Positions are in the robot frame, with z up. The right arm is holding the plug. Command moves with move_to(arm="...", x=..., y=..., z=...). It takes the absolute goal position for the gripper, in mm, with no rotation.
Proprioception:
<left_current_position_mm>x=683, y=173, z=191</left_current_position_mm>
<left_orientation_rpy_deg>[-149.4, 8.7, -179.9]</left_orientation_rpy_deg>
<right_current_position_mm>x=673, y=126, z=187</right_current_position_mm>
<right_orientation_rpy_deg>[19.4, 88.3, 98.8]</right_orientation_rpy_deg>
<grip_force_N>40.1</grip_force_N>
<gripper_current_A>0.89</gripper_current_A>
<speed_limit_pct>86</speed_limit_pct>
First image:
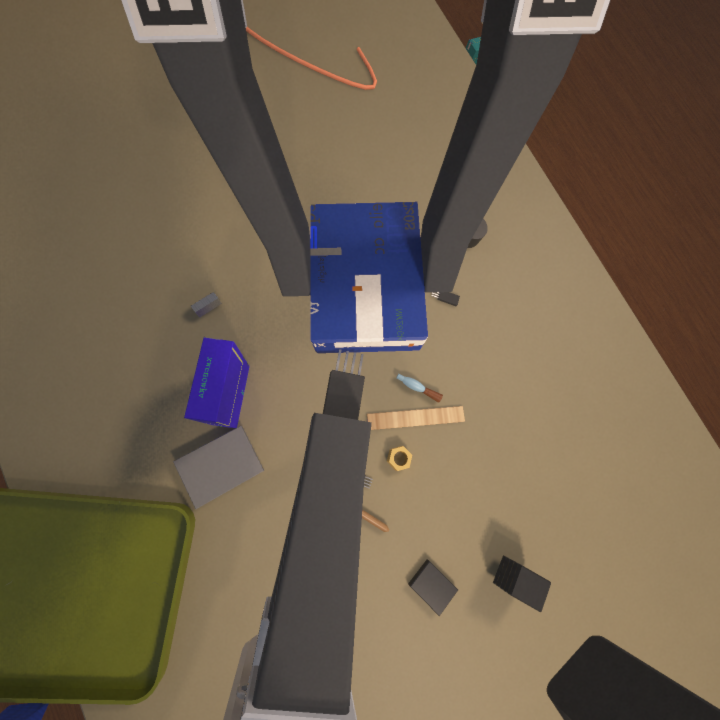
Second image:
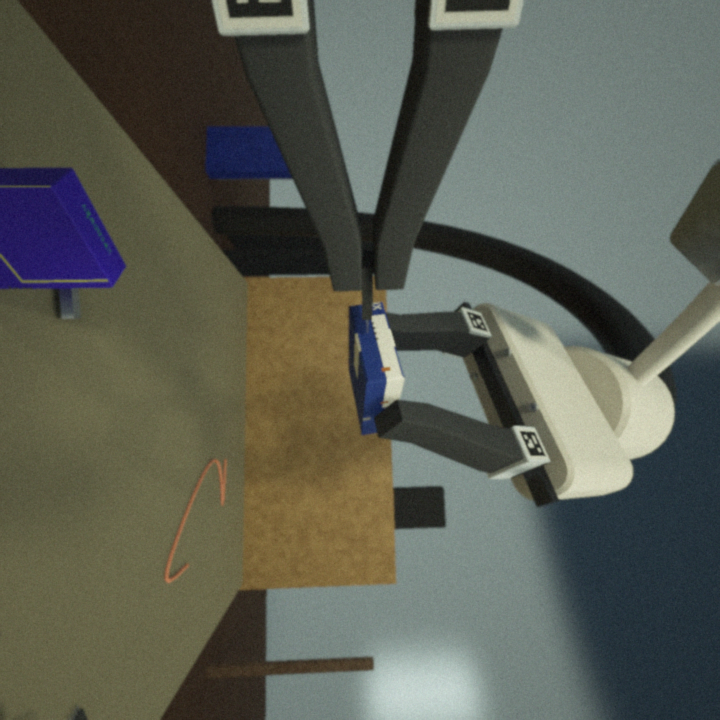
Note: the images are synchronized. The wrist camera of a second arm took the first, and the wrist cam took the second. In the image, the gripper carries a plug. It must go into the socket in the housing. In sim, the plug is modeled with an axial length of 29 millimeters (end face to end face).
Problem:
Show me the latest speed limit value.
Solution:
86%
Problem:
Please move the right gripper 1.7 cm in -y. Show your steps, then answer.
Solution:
Now at x=673, y=126, z=187
Move by x=0, y=-17, z=0
x: 673 + 0 = 673
y: 126 - 17 = 109
z: 187 + 0 = 187
=> move_to(arm="right", x=673, y=109, z=187)
